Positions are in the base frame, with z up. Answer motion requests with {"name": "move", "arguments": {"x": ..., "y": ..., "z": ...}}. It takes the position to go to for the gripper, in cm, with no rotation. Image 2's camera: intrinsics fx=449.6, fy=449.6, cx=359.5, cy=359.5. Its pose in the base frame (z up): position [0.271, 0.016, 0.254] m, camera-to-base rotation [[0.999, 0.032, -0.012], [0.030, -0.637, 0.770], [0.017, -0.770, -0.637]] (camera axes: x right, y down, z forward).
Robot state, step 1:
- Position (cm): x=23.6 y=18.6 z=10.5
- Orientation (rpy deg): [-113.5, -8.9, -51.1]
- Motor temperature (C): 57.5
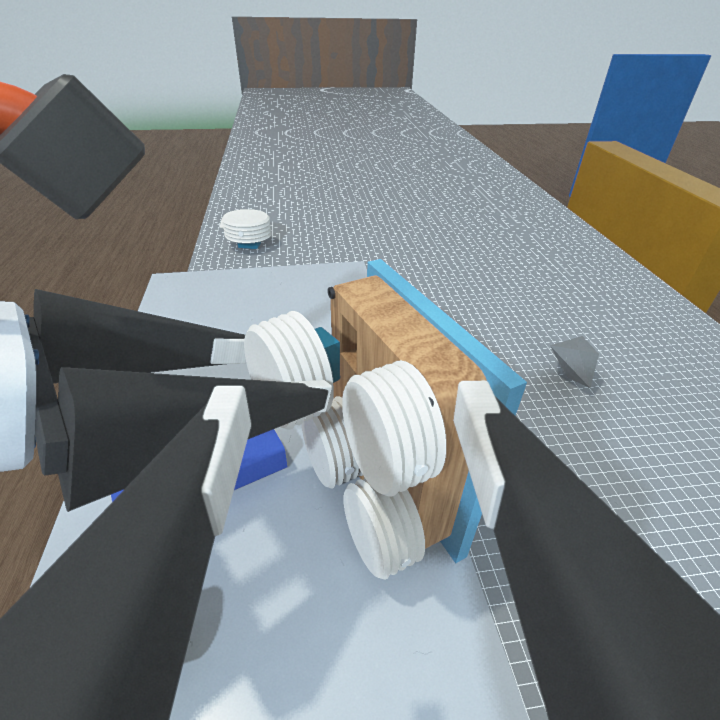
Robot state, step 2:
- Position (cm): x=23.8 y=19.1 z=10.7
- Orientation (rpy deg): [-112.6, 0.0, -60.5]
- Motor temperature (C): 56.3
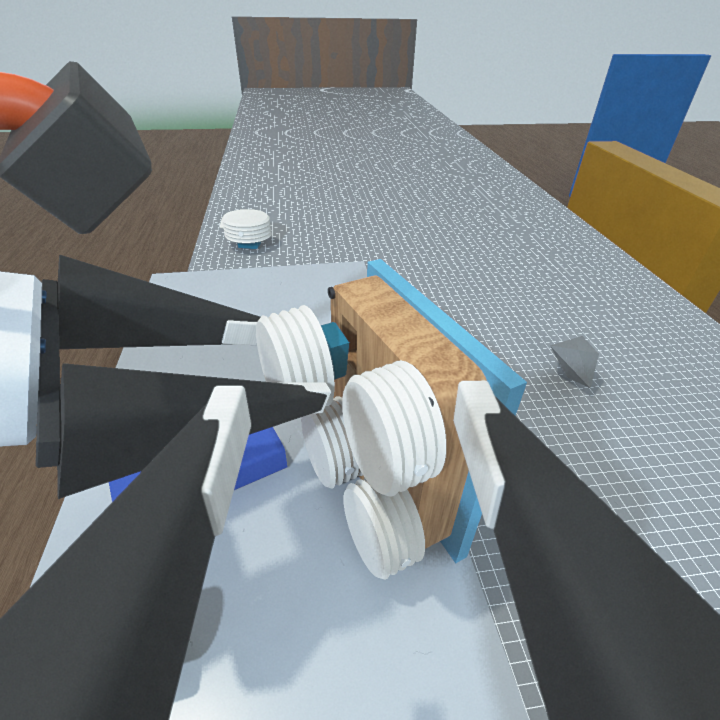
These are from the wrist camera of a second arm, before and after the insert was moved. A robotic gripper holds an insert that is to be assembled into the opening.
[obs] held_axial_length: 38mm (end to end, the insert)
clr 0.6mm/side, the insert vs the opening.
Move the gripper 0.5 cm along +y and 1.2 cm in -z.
{"name": "move", "arguments": {"x": 23.8, "y": 19.6, "z": 9.5}}
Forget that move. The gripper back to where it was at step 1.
{"name": "move", "arguments": {"x": 23.6, "y": 18.6, "z": 10.5}}
